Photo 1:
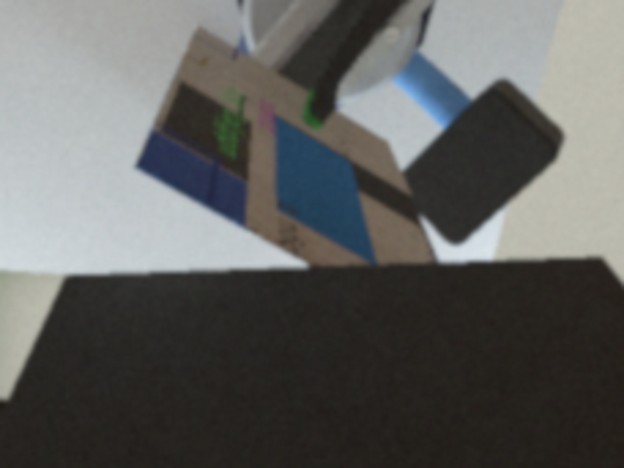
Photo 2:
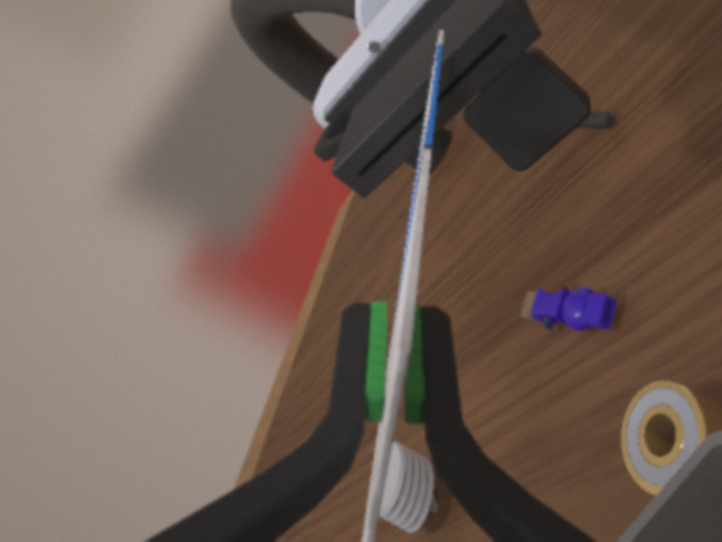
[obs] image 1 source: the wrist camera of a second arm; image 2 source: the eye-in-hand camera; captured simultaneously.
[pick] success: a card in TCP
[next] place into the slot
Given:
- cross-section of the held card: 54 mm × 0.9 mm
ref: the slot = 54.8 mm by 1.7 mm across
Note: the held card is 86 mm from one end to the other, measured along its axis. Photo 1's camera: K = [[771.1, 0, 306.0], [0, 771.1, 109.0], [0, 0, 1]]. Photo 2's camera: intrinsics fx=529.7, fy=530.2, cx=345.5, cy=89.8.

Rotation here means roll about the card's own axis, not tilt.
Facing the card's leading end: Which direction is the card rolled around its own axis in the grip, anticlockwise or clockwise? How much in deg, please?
anticlockwise, 6.4 deg
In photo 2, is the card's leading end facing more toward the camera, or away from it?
away
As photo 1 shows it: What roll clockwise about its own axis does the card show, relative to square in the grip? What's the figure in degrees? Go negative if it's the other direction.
-6.4
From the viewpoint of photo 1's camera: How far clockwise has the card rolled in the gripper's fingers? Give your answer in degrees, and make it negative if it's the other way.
-6.4
